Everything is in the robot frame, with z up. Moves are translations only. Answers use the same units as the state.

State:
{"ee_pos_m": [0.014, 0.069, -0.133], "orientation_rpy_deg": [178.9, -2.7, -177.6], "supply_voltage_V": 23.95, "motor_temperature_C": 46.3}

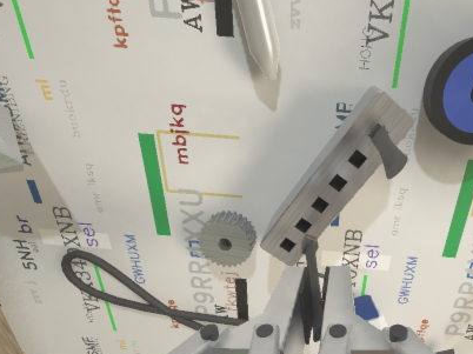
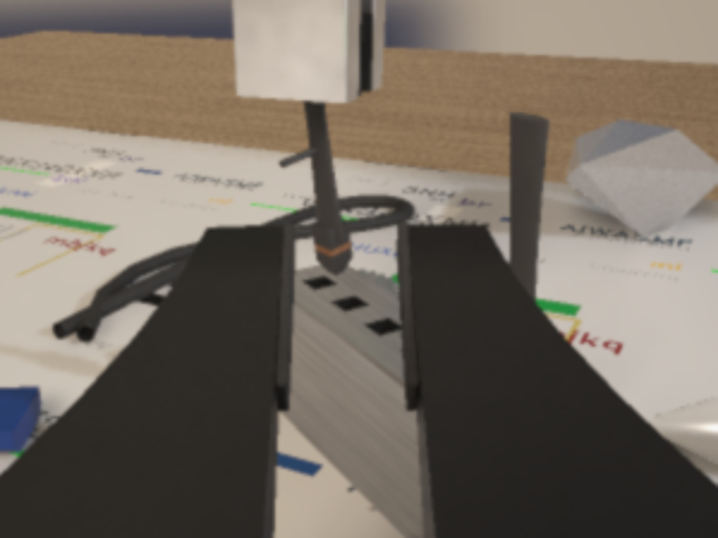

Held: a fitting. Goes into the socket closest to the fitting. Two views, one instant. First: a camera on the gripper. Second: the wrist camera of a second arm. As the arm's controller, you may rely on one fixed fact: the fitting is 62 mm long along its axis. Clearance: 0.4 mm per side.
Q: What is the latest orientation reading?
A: [178.9, -2.7, -177.6]

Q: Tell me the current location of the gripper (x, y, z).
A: [0.014, 0.069, -0.133]

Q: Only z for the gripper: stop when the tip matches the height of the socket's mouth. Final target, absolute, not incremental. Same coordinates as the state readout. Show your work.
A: Now at [0.014, 0.069, -0.133]
Move by [0.000, 0.000, -0.009]
x: 0.014 + 0.000 = 0.014
y: 0.069 + 0.000 = 0.069
z: -0.133 - 0.009 = -0.142
Answer: [0.014, 0.069, -0.142]
